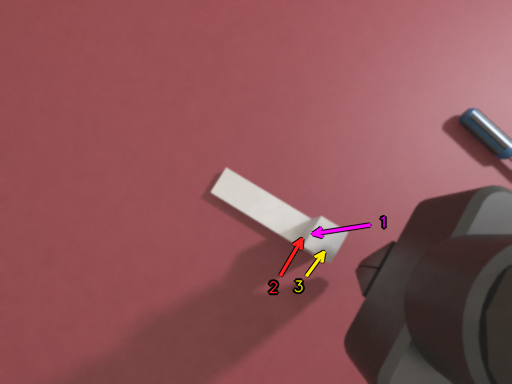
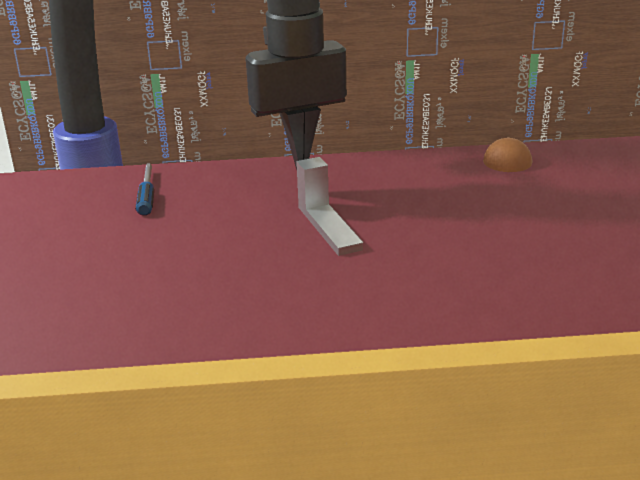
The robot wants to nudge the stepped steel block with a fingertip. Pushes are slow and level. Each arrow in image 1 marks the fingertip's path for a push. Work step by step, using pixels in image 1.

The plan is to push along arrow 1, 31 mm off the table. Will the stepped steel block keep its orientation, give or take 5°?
Center of mass: (294, 225)
Path: (369, 225) to (313, 233)
Looking along the push, its line passes 11 mm left of the center of mass.
Pushing on the left turns it clockwise.
Answer: No
